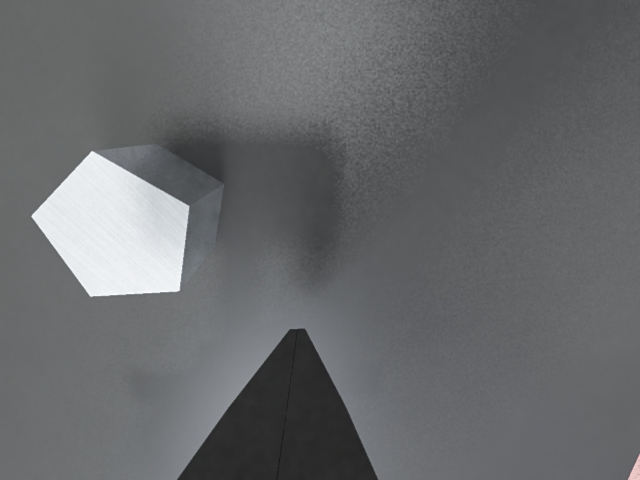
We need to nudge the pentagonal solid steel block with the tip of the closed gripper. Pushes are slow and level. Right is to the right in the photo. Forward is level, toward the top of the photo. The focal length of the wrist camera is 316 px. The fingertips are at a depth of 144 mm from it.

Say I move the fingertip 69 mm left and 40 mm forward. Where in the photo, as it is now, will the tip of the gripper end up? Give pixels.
(128, 258)

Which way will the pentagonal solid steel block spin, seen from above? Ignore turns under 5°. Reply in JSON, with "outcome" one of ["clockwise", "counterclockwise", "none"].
{"outcome": "clockwise"}

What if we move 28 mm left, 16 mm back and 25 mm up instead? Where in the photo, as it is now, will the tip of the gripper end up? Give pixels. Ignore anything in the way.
(226, 411)

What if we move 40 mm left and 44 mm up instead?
(166, 426)

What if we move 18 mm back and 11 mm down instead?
(300, 353)

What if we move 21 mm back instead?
(299, 375)

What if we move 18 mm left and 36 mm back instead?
(263, 400)

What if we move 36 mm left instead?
(217, 338)
